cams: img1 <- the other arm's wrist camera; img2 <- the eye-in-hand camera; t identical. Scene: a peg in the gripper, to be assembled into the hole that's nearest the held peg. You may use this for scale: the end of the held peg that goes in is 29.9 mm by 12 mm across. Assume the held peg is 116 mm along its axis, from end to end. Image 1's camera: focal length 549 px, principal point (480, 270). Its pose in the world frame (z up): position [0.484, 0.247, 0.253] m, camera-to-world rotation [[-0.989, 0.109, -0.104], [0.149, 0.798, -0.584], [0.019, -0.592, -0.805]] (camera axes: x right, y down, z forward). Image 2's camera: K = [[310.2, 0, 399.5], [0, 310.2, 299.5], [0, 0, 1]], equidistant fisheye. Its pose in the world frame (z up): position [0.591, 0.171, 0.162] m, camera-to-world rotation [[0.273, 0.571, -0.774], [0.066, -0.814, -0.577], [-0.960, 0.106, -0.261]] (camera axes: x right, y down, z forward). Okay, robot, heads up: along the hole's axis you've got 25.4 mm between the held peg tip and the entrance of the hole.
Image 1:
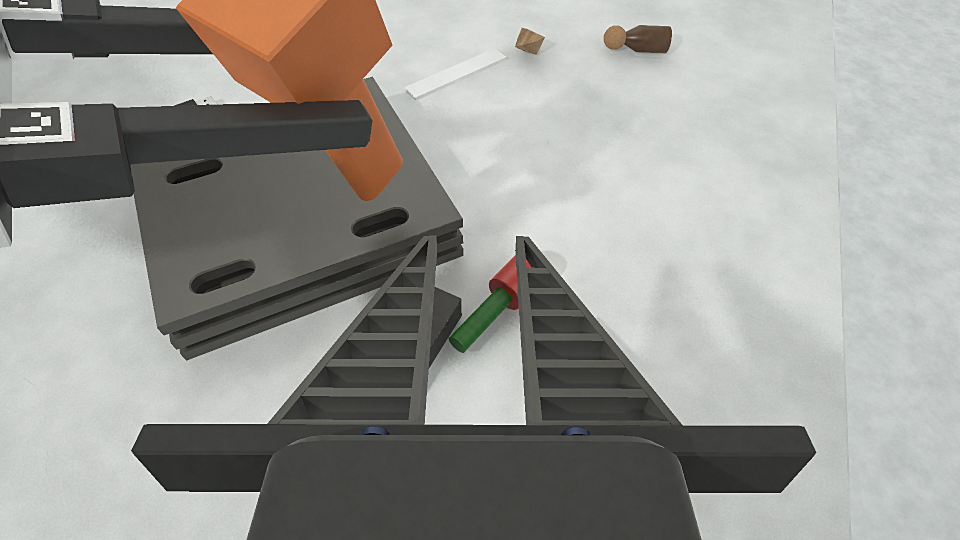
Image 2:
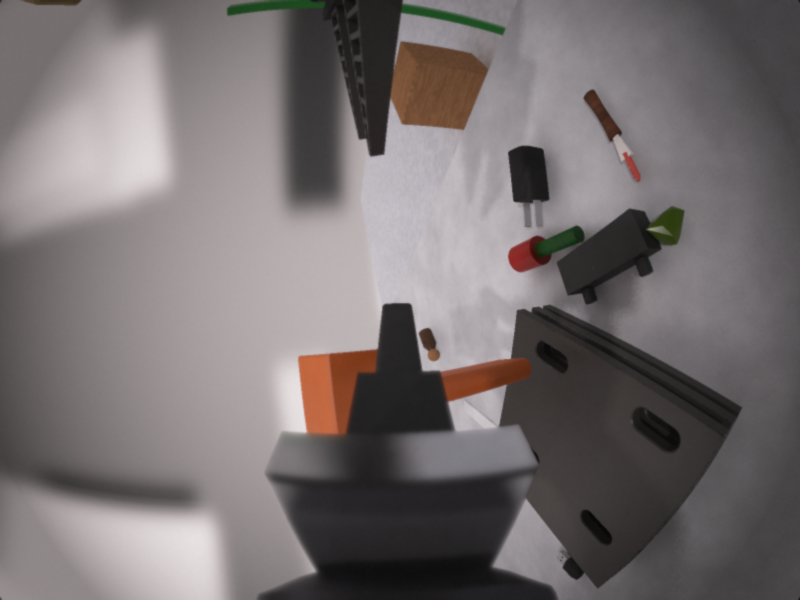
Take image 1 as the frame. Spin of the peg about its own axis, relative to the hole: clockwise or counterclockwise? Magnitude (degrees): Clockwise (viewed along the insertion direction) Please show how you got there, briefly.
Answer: Across its leading end, its midline runs from (363, 198) to (397, 157)
Matched to the hole, that would run from (356, 190) to (404, 165)
So it's rolled about 27° counterclockwise
Answer: counterclockwise, 27°

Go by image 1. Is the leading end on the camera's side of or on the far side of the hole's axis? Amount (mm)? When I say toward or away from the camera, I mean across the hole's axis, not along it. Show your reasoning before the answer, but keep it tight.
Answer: Image 1: leading end at (380, 177), hole at (380, 221)
Image 2: leading end at (512, 368), hole at (550, 356)
Let g be the gap along the axis, d the offset away from image 1's camera, and s the offset to the right in image 1
s ≈ 4.2 mm
In image 1 it looks 21.5 mm out along the axis: 0.67 g + 0.74 d - 0.01 s = 21.5
In image 2 it looks 0.7 mm across the axis (down is positive): 0.66 d - 0.76 s = 0.7
Solving: g = 25.6 mm, d = 5.9 mm
Answer: far side, 5.9 mm

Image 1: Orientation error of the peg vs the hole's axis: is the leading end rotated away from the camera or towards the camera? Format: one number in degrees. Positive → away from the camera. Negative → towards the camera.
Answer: 13

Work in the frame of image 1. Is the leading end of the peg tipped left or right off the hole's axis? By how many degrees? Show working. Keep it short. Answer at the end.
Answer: Leading end at (380, 177)
50 mm back along its center line: (344, 116)
If it were straight, that would be at (365, 92)
The difference has a component of 25.0 px left
At about 2.42 px/mm, that's 25.0 / 2.42 = 10.3 mm
Its rear end leans asin(10.3 / 50) = 12° that way, so its leading end points right
Answer: right, 12°

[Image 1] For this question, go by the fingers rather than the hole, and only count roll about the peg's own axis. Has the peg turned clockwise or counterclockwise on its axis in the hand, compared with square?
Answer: counterclockwise
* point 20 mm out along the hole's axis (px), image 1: (375, 195)
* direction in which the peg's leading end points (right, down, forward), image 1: [0.13, 0.35, 0.93]
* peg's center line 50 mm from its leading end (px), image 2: (449, 384)
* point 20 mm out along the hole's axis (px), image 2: (526, 363)
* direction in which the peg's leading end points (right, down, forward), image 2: [0.85, -0.01, 0.53]
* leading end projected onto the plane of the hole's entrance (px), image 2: (543, 359)
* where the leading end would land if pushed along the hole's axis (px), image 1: (386, 212)

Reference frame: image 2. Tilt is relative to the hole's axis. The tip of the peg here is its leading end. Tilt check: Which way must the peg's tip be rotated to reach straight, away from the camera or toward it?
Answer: The tip must be rotated 18° toward the camera.

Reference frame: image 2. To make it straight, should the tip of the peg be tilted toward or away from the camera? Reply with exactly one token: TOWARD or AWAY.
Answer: TOWARD
